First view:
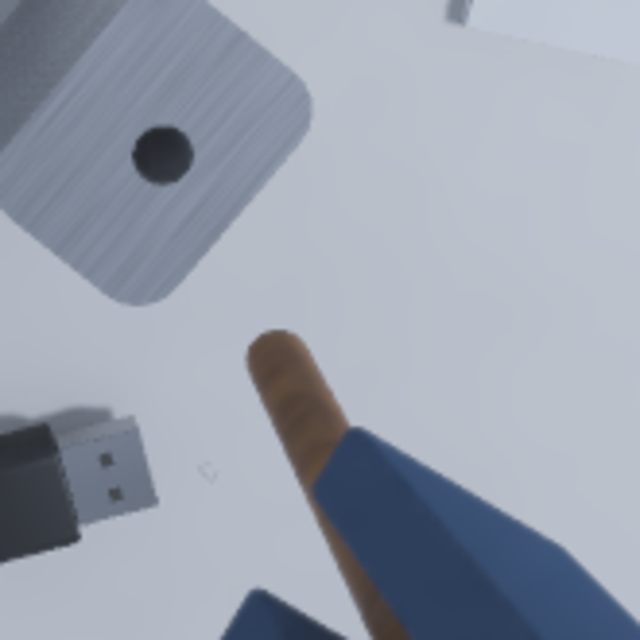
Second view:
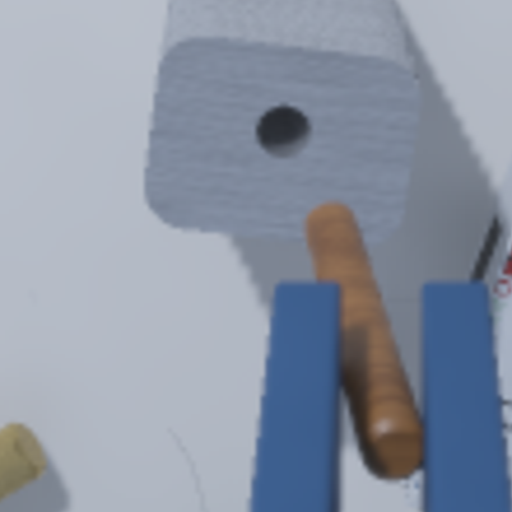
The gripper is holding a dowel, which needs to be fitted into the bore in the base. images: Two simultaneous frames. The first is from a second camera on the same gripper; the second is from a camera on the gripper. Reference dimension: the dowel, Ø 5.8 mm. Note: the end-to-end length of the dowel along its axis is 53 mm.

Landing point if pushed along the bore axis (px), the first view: [171, 204]
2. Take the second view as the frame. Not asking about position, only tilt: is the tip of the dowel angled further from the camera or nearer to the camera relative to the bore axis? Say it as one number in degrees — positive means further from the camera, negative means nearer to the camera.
-1
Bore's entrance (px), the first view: [163, 155]
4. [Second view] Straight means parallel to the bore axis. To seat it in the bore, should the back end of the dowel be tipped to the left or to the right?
left
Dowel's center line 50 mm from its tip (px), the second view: [391, 437]
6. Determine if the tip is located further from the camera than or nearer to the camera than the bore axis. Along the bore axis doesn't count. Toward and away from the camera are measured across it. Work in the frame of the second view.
Nearer
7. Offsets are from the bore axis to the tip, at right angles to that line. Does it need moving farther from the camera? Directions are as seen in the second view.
Yes.
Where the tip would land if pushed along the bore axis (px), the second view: [318, 101]
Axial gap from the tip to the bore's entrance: 45.1 mm
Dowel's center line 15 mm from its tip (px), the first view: [317, 437]
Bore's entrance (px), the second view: [283, 131]
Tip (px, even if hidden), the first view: [276, 356]
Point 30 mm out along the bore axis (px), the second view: [287, 212]
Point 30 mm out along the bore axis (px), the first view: [224, 239]
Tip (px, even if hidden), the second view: [330, 225]
